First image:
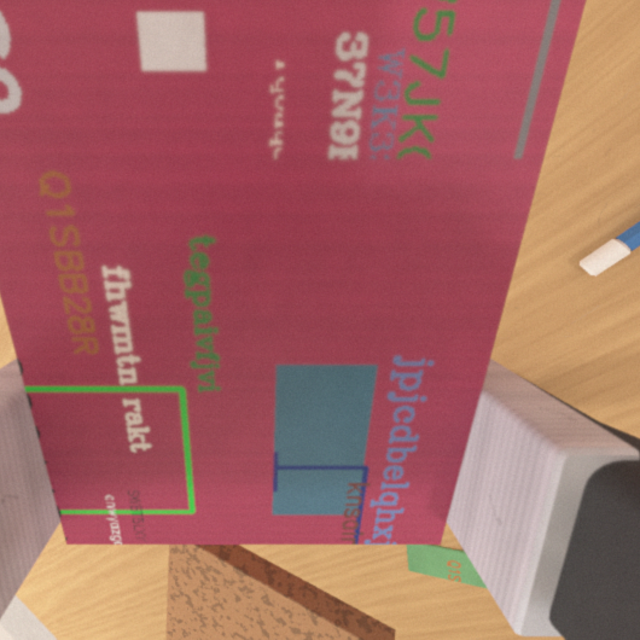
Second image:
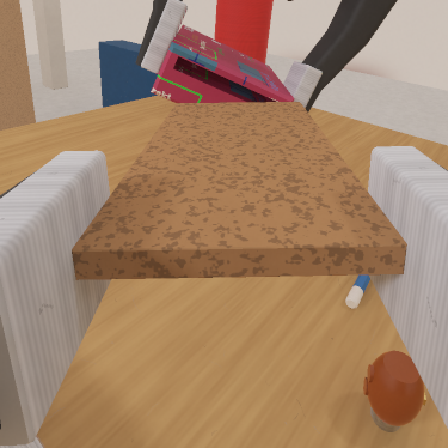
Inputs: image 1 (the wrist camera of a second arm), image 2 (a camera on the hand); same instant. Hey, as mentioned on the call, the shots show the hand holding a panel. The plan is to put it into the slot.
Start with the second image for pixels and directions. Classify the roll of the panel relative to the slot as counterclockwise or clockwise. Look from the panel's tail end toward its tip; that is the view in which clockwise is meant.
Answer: Counterclockwise

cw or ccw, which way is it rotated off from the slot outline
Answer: ccw

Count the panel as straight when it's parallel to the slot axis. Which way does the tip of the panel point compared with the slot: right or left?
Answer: Right

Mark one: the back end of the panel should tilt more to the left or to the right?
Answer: right

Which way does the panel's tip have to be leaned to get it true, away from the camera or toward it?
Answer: Toward

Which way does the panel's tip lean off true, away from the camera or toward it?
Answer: Away

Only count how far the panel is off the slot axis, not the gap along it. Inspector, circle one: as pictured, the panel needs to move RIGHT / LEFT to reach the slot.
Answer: Left

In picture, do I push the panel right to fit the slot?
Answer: No

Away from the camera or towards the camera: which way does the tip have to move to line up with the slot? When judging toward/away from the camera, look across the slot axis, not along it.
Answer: Towards

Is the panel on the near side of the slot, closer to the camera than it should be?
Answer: No

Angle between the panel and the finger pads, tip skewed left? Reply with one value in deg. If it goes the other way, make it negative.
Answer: 0
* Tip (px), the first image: [272, 575]
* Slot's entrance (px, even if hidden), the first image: [250, 512]
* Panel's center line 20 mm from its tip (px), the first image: [261, 636]
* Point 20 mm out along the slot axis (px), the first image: [250, 584]
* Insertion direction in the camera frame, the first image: [0.00, -0.93, -0.38]
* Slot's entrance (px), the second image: [227, 86]
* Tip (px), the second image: [238, 108]
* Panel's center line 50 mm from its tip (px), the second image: [238, 151]
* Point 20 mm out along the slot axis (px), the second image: [230, 98]
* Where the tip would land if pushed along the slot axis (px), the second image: [234, 94]
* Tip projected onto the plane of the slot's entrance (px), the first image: [274, 502]
